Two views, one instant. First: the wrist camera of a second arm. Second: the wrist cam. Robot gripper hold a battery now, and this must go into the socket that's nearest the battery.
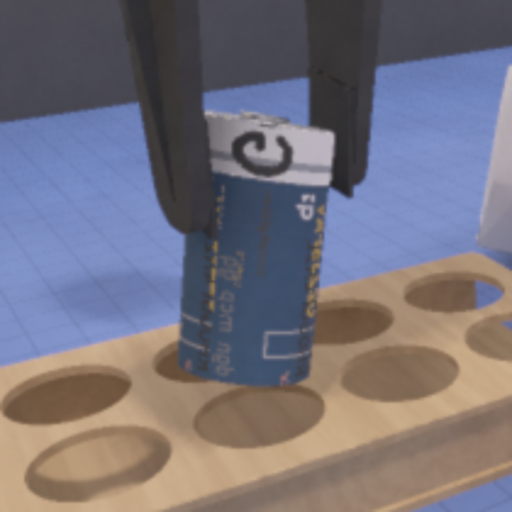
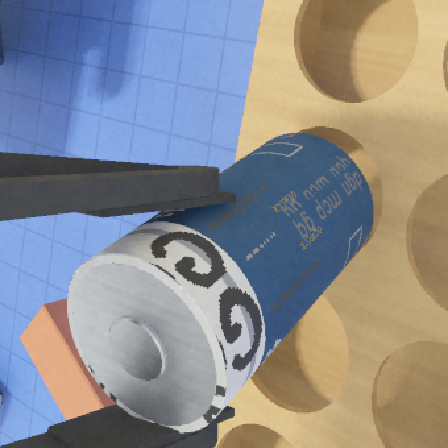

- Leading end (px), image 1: [244, 368]
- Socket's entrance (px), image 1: [260, 413]
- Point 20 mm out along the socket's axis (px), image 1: [247, 344]
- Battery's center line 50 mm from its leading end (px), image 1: [260, 168]
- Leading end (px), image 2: [308, 199]
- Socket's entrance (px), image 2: [320, 194]
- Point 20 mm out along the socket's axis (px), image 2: [277, 202]
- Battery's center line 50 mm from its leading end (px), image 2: [180, 311]
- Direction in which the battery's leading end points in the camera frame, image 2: [0.50, -0.30, 0.82]
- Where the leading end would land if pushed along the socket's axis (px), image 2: [333, 194]
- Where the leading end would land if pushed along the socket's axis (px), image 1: [252, 409]
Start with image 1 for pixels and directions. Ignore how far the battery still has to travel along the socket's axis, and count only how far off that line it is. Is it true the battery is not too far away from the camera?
No
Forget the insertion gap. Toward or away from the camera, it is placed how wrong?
Too far away from the camera
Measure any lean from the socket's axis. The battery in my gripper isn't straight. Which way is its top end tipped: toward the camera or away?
Away from the camera.
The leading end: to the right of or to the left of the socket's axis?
Left
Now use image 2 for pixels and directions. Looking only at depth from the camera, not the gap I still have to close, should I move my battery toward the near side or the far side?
Toward the far side.
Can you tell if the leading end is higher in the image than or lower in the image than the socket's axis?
Lower
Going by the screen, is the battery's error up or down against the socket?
The error is down on the screen.
